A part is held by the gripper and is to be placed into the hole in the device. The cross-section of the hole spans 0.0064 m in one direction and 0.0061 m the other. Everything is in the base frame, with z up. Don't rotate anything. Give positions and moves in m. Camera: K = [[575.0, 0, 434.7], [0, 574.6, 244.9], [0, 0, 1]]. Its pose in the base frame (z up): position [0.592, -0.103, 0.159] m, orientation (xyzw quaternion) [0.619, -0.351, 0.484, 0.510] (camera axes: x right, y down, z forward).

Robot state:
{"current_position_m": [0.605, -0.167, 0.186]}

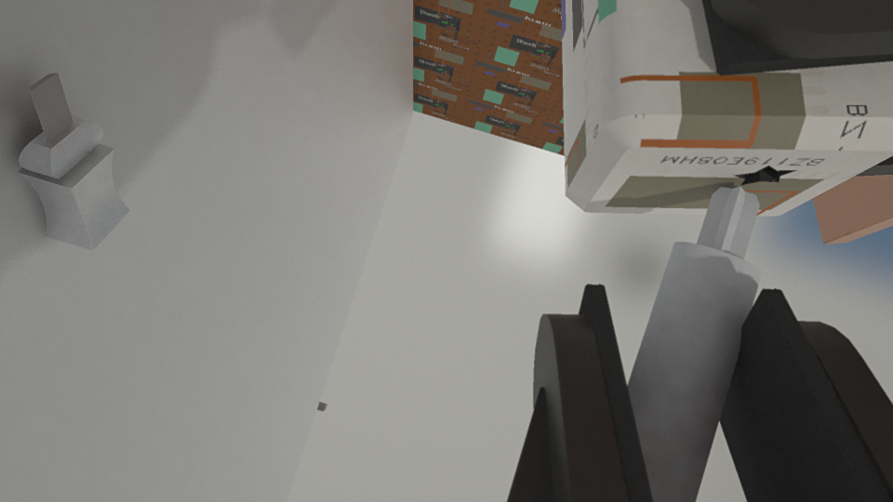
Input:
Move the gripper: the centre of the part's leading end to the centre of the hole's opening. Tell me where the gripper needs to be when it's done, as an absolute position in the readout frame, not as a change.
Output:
[0.606, -0.163, 0.187]
